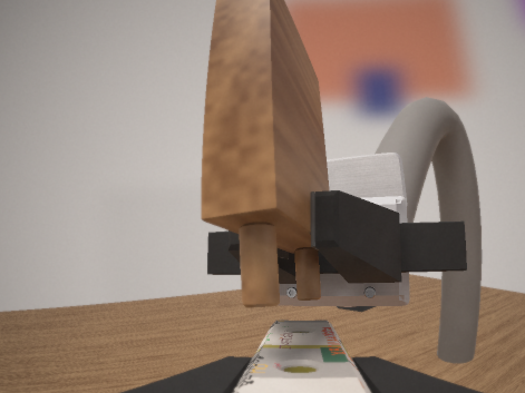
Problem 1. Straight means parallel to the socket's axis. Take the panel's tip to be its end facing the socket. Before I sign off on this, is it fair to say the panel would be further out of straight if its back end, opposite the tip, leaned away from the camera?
Yes

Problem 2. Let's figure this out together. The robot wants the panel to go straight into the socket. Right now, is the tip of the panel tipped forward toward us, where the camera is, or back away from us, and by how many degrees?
Forward toward us, 4 degrees.

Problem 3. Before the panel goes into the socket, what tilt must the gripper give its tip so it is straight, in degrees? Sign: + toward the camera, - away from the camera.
-4°

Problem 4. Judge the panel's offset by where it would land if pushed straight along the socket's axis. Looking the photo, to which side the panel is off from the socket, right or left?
Left

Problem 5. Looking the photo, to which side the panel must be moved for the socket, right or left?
Right

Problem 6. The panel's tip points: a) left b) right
b

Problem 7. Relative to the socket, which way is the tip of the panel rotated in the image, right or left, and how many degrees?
Right, 4 degrees

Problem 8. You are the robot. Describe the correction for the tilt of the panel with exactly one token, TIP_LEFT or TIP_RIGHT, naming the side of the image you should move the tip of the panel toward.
TIP_LEFT
